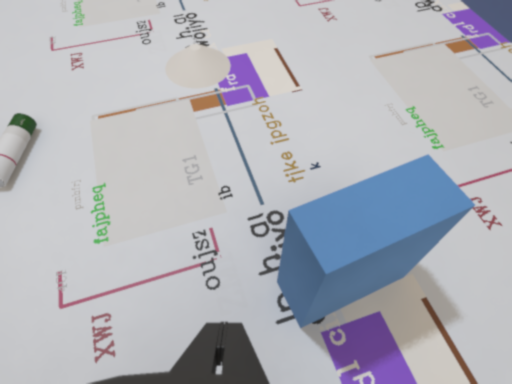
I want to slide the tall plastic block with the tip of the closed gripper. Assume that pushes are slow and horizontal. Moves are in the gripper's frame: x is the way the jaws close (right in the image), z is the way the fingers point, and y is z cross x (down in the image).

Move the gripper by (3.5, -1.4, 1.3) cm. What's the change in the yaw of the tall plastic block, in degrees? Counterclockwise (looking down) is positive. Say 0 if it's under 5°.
0

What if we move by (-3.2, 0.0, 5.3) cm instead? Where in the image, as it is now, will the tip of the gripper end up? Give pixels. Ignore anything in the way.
(168, 270)

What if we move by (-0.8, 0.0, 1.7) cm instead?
(207, 305)

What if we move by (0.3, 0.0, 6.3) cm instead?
(239, 262)

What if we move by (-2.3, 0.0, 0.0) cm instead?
(159, 330)
